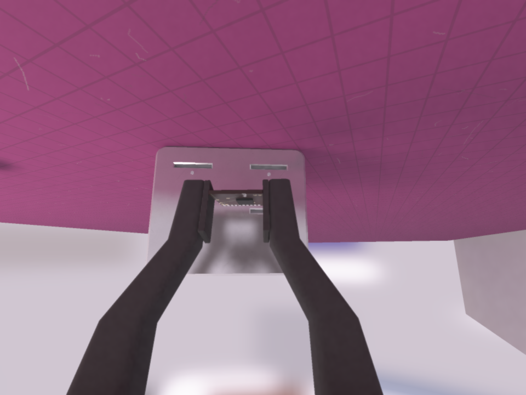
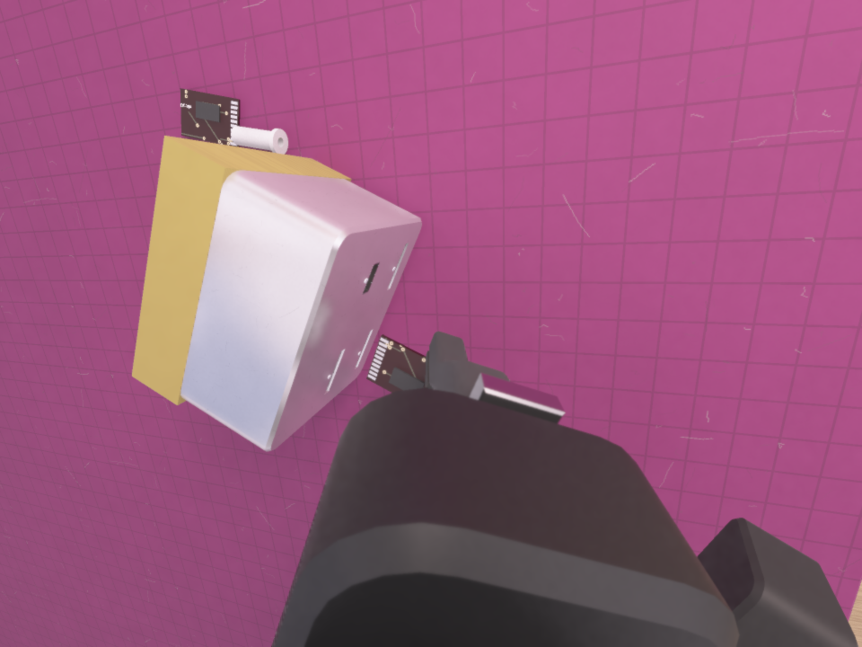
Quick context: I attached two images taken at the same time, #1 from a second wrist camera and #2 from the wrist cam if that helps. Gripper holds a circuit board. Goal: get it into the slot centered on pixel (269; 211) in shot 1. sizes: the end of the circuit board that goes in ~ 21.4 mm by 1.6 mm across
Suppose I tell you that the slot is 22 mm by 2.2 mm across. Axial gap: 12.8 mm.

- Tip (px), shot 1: (242, 204)
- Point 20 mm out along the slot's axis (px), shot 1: (272, 204)
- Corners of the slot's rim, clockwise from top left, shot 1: (250, 209), (287, 209), (287, 213), (250, 212)
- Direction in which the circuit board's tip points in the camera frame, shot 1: [0.00, 0.17, 0.98]
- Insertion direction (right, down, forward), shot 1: [-0.07, 0.21, 0.97]
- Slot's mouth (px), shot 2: (334, 372)
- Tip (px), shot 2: (374, 356)
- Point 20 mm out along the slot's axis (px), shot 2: (374, 395)
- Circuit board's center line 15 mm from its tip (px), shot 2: (405, 373)
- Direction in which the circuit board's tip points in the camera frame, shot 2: [-0.88, -0.43, 0.20]
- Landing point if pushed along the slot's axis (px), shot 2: (347, 341)
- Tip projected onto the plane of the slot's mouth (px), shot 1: (243, 208)
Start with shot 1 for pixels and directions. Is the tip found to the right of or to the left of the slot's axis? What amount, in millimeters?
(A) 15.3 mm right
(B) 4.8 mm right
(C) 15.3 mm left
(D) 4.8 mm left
C
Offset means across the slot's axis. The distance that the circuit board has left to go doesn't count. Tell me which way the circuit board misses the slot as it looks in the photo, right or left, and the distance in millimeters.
Left, 15.3 millimeters
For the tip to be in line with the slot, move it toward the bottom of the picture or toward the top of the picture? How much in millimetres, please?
1.5 mm down
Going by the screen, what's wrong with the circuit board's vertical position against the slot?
It's high
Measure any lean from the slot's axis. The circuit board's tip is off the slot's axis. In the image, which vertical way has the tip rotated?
Up
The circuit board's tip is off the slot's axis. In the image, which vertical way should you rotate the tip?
Down
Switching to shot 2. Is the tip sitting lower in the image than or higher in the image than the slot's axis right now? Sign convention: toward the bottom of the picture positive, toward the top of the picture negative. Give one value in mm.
-13.5
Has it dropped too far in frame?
No
